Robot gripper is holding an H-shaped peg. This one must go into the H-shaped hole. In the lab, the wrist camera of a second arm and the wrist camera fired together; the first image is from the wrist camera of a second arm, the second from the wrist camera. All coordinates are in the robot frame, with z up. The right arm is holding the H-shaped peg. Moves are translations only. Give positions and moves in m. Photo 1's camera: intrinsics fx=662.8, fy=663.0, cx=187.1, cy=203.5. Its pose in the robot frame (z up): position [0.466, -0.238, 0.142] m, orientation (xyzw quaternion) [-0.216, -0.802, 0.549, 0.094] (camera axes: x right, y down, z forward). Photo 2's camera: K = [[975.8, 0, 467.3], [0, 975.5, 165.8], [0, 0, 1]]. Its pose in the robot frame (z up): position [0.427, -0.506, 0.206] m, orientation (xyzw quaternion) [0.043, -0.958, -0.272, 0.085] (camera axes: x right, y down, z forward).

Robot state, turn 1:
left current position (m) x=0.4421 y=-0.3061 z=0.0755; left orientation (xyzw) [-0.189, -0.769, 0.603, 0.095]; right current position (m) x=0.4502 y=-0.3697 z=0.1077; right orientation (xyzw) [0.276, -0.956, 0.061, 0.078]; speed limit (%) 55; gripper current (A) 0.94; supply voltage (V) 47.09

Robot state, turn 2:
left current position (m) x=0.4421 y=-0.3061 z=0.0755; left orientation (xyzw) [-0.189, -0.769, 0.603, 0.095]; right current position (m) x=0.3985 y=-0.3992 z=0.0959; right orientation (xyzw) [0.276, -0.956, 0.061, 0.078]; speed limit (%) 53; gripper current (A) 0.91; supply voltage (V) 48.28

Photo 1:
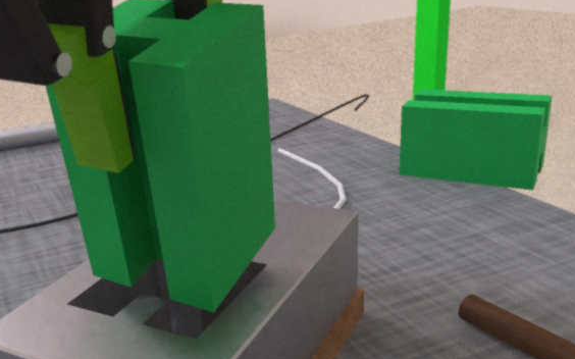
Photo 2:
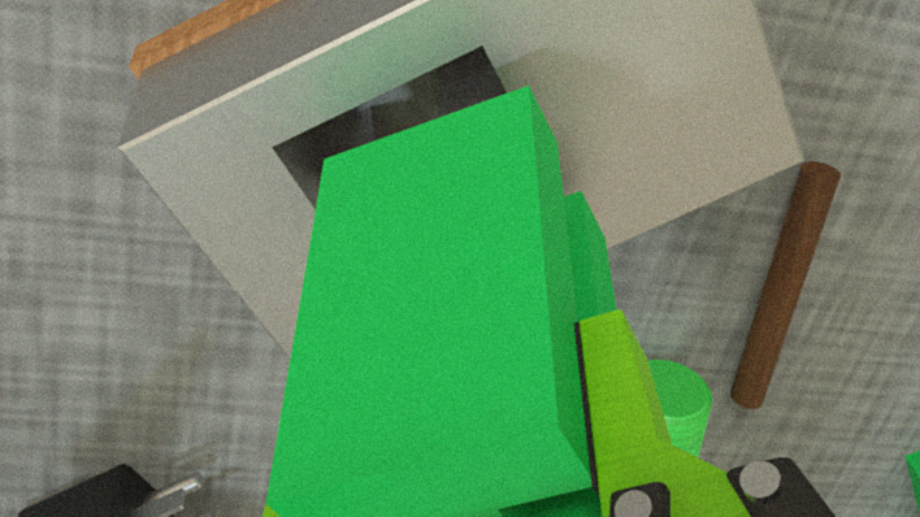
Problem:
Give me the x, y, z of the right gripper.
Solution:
x=0.3985 y=-0.3992 z=0.0959
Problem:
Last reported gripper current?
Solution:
0.91 A
